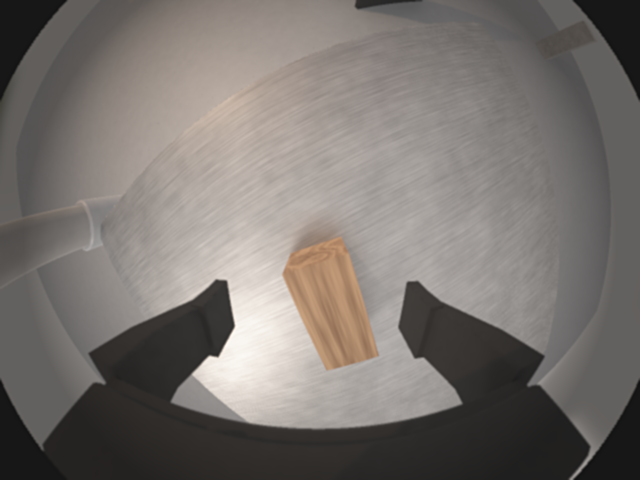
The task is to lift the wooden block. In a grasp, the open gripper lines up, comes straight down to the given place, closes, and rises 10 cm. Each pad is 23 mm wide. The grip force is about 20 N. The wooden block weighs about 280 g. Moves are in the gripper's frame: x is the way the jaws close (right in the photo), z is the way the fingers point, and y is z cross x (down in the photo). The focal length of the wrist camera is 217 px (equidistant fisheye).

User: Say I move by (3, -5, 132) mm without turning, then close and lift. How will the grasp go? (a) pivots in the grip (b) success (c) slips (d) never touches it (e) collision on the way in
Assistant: c

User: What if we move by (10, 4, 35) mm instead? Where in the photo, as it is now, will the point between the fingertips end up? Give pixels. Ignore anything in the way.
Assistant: (334, 284)

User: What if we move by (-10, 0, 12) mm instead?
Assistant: (295, 295)

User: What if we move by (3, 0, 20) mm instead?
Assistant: (322, 289)

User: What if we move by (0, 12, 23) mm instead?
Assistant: (316, 305)

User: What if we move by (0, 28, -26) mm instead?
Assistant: (316, 394)

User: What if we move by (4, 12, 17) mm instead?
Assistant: (325, 311)

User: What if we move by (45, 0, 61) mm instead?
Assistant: (379, 262)

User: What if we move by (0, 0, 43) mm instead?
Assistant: (317, 272)
